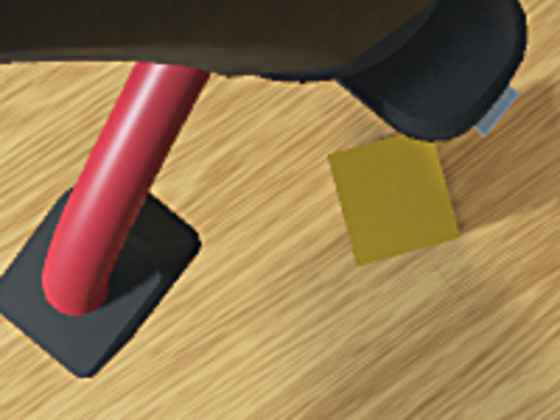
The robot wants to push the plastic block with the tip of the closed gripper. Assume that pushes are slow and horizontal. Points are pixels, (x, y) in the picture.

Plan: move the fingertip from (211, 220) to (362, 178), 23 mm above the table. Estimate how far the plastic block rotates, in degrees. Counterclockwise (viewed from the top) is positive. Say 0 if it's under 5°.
-12
